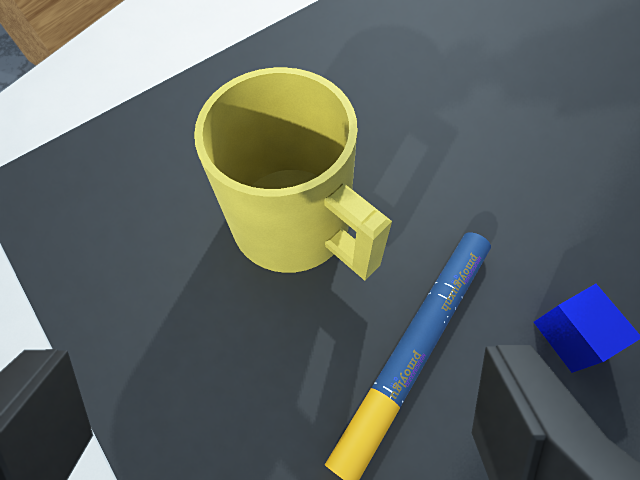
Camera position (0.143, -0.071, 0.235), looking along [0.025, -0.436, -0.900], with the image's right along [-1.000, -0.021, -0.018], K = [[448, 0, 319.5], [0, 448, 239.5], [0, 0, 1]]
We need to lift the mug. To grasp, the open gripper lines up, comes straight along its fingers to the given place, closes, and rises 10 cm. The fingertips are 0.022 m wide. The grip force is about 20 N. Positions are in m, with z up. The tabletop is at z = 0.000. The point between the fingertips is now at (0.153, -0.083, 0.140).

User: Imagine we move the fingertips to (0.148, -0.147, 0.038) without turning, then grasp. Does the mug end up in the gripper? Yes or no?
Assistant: No

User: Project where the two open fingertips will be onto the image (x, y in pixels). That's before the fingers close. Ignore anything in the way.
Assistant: (234, 278) and (404, 277)

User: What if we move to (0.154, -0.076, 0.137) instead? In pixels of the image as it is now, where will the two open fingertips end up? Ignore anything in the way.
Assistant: (75, 431) and (471, 428)
